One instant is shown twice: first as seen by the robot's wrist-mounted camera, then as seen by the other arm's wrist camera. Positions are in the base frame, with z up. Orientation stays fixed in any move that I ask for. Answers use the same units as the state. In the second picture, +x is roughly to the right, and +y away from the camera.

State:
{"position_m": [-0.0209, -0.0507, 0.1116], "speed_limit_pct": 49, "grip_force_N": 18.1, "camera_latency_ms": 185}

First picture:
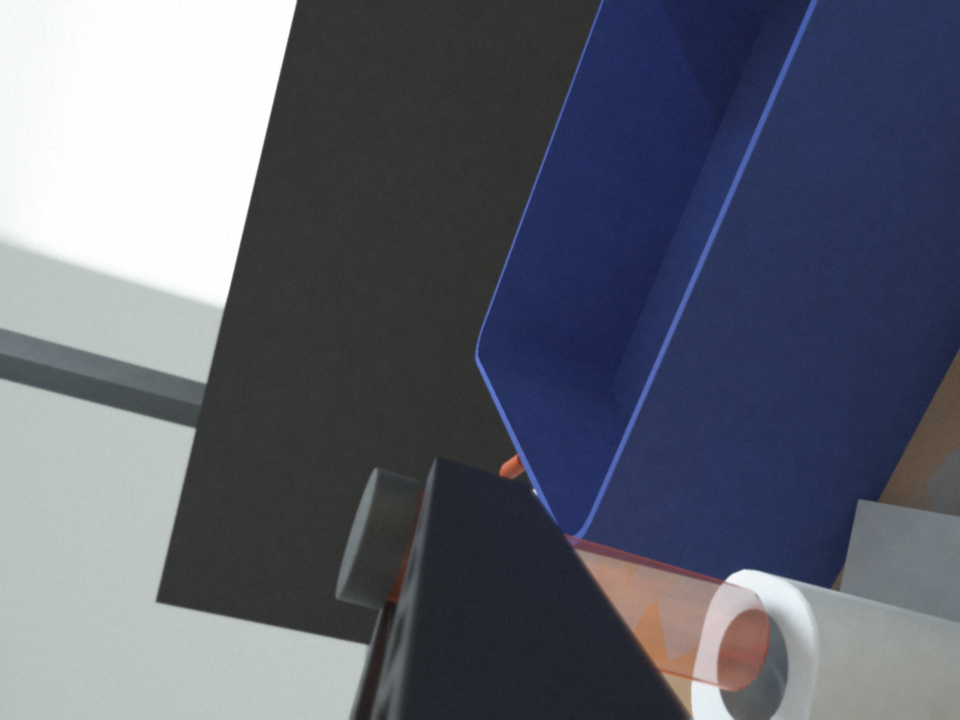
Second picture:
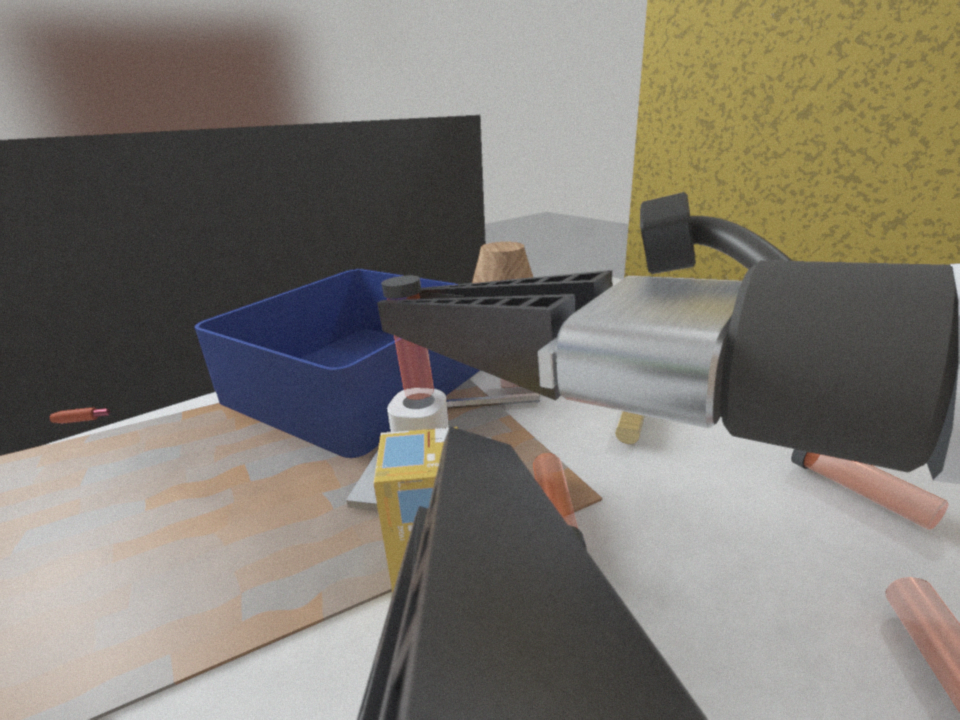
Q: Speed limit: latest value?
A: 49%
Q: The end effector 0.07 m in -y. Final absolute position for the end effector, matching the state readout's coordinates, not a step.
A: [-0.0209, -0.1207, 0.1116]
